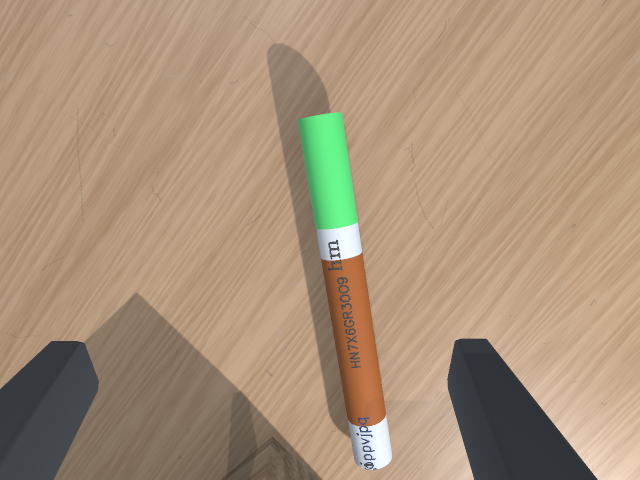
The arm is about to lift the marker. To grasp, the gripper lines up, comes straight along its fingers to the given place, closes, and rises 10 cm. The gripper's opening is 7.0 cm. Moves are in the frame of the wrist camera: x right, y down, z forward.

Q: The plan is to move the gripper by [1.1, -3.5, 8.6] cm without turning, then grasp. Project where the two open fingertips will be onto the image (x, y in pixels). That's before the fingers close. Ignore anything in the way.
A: [233, 210] and [415, 209]

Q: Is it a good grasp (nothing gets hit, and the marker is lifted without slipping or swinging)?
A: Yes.

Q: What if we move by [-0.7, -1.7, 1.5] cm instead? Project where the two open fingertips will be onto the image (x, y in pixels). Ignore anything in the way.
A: [95, 272] and [401, 270]

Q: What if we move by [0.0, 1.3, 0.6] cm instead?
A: [107, 415] and [442, 413]

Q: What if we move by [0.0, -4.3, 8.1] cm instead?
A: [200, 189] and [388, 188]

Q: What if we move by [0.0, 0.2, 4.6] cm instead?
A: [170, 328] and [405, 326]

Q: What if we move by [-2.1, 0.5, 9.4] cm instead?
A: [157, 312] and [331, 310]
